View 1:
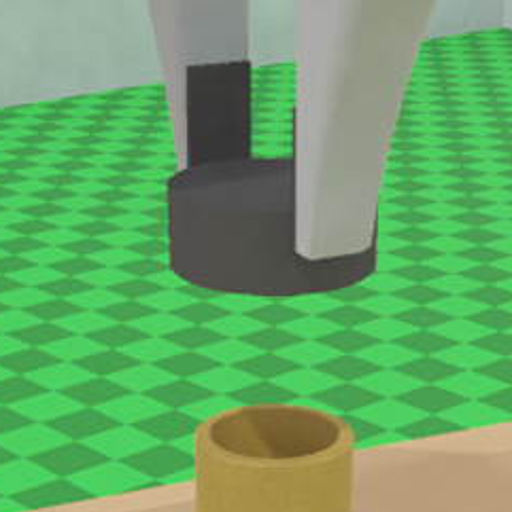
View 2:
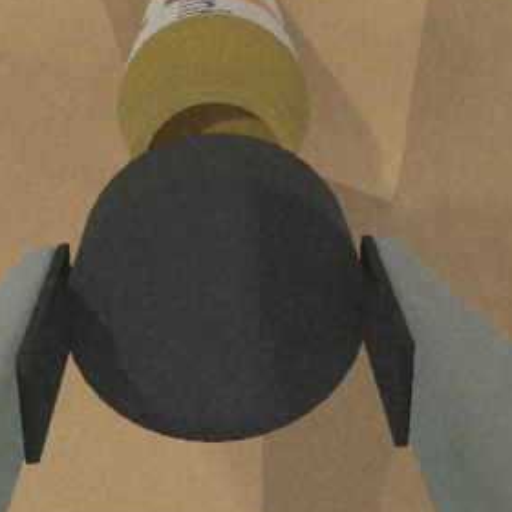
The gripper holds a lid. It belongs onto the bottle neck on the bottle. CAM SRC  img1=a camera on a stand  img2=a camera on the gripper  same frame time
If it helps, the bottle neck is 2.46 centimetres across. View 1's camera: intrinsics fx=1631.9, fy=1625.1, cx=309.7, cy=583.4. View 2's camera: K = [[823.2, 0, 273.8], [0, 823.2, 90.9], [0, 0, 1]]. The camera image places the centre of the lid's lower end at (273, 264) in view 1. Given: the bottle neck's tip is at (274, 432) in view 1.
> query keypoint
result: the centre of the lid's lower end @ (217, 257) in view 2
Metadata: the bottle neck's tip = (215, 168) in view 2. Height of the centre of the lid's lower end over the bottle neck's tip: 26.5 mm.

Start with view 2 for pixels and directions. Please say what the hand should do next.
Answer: It's lined up and straight, so slide it straight on.
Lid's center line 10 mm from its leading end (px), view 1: (273, 196)
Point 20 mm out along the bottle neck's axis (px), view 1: (274, 307)
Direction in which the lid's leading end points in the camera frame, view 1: [-0.01, 0.88, 0.47]
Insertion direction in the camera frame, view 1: [-0.01, 0.88, 0.47]
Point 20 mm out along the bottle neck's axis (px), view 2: (215, 232)
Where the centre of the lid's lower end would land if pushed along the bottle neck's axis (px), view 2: (216, 167)
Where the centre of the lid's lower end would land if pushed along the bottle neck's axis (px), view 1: (272, 432)

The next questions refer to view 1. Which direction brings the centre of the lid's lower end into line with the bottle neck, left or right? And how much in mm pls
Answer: 0 mm
